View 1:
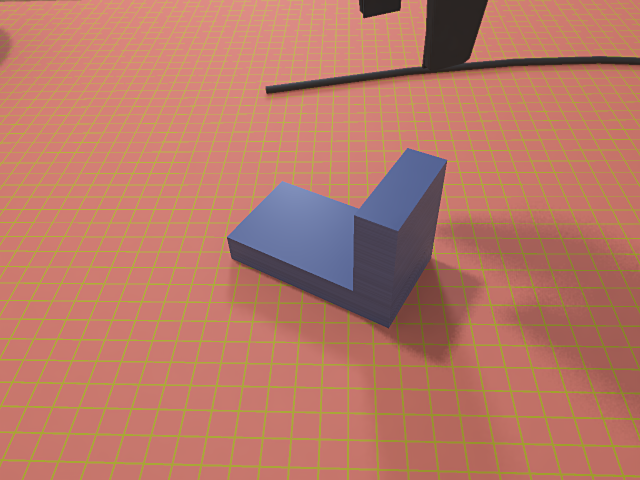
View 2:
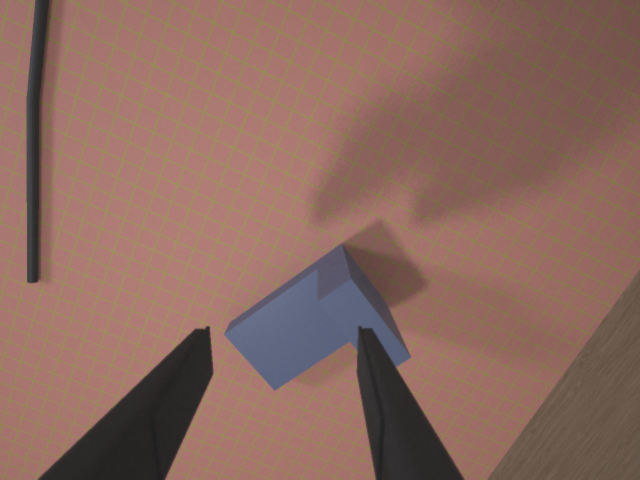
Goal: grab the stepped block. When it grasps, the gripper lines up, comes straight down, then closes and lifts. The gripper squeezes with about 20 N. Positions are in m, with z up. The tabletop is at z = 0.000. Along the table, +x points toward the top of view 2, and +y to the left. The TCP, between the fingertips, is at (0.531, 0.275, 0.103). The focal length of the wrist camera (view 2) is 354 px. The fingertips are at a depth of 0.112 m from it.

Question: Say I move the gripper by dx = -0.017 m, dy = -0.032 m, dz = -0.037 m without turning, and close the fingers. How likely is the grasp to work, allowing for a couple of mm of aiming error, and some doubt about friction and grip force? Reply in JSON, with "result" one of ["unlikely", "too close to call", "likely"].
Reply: {"result": "unlikely"}

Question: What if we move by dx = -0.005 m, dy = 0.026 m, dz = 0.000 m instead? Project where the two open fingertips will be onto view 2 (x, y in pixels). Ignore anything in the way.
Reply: (133, 365) and (277, 365)

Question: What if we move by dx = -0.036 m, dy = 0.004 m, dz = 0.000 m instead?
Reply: (208, 445) and (342, 444)

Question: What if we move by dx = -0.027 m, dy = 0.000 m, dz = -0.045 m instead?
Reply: (244, 347) and (344, 347)

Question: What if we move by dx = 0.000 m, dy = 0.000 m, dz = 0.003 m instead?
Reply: (209, 355) and (358, 354)

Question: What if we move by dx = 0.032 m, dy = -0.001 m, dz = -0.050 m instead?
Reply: (241, 219) and (348, 220)

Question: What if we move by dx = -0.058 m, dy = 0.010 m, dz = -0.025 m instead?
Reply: (215, 438) and (323, 438)

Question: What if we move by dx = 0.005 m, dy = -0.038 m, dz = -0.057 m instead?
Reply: (327, 274) and (424, 274)
